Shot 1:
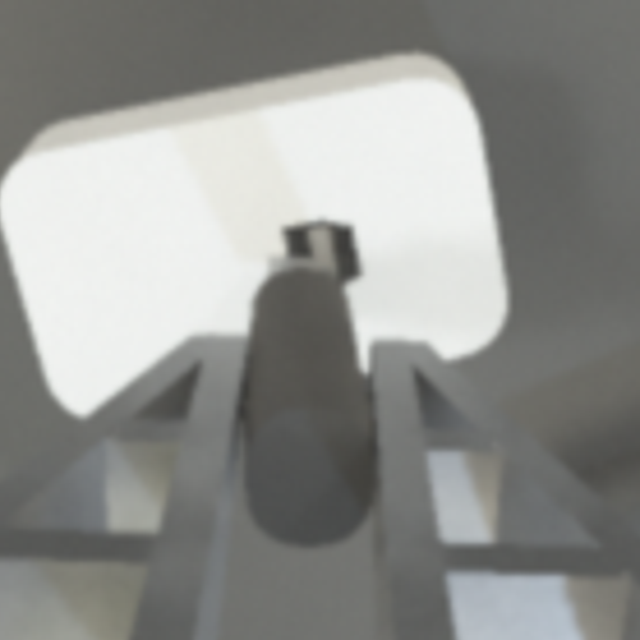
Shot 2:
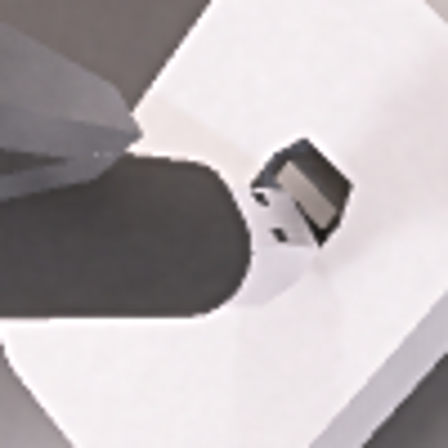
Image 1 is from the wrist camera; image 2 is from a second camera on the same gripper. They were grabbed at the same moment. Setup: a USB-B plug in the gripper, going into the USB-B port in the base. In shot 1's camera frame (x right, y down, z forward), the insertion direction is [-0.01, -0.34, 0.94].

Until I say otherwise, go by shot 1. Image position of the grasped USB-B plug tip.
(298, 291)

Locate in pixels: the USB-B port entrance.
(323, 256)

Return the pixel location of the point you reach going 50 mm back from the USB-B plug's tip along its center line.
(309, 465)

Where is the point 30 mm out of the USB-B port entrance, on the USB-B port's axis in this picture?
(323, 360)

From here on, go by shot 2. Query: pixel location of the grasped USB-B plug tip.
(273, 243)

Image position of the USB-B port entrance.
(301, 195)

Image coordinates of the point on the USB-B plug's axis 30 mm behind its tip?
(44, 230)

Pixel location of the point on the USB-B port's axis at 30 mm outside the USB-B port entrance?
(90, 209)

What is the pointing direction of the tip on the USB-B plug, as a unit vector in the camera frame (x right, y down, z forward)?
[0.68, 0.07, 0.73]

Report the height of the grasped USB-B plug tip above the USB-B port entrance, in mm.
3.7 mm

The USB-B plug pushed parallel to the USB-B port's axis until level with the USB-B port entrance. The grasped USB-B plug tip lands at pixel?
(295, 241)

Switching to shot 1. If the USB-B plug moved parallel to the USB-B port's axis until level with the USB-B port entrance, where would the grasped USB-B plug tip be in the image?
(298, 280)

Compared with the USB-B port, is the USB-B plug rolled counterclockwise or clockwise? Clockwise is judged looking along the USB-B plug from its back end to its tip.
clockwise

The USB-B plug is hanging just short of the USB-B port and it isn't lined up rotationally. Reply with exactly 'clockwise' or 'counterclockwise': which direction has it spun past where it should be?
clockwise

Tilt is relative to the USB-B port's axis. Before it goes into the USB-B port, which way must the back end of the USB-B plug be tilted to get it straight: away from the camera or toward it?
The back end must be tilted 5° away from the camera.

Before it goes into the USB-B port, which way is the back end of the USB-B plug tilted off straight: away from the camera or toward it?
The back end is tilted 5° toward the camera.

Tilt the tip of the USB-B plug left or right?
Right

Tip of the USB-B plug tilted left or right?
Left

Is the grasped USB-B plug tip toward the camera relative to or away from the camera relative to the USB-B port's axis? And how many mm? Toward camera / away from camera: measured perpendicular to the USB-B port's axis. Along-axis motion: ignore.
away, 2.9 mm

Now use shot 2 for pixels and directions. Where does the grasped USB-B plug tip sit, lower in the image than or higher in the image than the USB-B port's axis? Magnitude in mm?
lower, 3.8 mm

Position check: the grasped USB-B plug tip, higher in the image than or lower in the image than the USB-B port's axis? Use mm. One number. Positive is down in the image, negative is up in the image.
3.8
